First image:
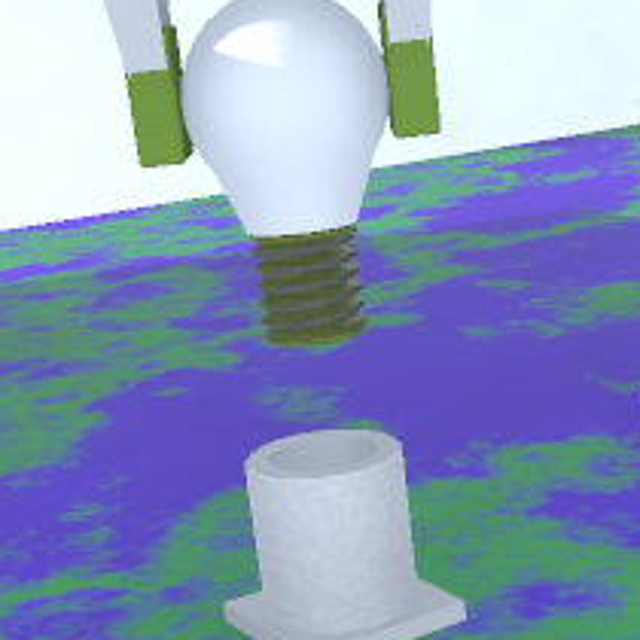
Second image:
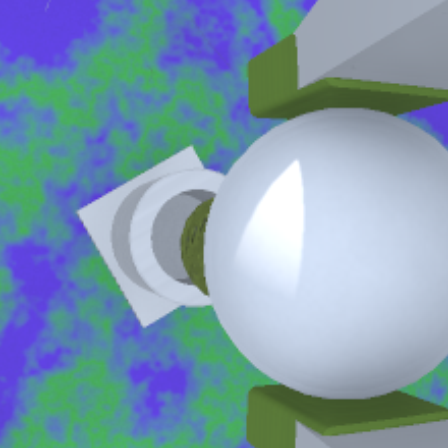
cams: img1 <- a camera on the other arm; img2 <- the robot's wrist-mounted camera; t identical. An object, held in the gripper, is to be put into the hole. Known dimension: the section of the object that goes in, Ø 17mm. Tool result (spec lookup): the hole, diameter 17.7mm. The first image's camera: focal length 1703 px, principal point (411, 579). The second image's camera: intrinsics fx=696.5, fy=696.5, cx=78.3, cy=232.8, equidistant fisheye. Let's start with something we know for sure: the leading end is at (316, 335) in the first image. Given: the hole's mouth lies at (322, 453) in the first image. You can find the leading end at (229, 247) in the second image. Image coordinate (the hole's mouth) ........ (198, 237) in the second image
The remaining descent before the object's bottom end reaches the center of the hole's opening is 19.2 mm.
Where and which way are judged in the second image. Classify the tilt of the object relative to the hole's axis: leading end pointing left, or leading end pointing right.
left
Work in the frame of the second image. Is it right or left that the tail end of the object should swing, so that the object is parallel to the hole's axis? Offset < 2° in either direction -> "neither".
left
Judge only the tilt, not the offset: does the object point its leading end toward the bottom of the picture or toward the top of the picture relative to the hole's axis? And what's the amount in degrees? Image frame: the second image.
0°
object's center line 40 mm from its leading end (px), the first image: (282, 71)
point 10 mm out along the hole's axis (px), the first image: (315, 393)
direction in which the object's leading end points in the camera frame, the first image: [0.11, 0.94, 0.32]
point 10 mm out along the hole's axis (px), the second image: (213, 238)
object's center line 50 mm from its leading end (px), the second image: (420, 257)
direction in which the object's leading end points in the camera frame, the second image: [-0.14, 0.00, 0.99]
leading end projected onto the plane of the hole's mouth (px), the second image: (198, 244)
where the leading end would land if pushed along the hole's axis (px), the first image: (330, 452)
